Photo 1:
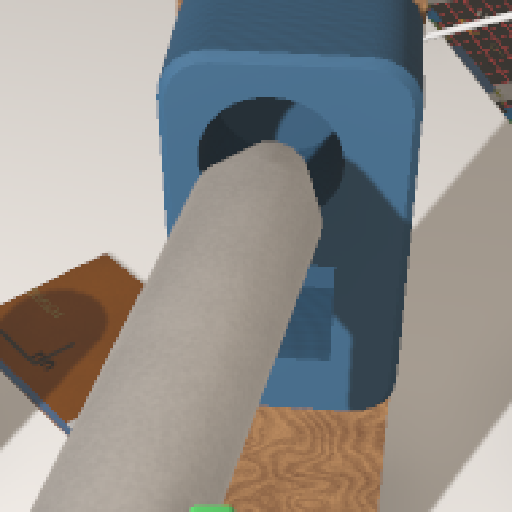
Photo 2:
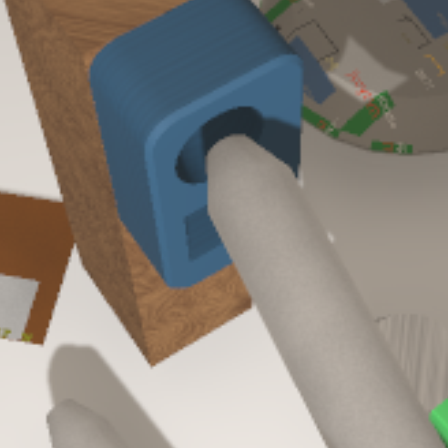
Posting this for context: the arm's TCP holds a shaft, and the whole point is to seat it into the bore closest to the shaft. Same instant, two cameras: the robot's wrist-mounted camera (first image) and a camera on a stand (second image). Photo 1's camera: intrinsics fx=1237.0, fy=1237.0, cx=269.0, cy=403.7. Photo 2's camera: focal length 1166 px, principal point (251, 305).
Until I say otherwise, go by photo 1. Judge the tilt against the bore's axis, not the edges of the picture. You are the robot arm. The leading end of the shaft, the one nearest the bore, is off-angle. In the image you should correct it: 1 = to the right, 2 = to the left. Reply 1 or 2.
2
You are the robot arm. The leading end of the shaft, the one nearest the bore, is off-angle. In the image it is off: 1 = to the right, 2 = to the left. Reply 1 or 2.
1
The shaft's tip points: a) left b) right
b
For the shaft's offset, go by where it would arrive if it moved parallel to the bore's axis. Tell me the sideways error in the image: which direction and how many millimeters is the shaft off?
Right, 1 mm
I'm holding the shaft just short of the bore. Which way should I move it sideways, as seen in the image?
Left.
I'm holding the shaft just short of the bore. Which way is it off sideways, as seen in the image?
Right.
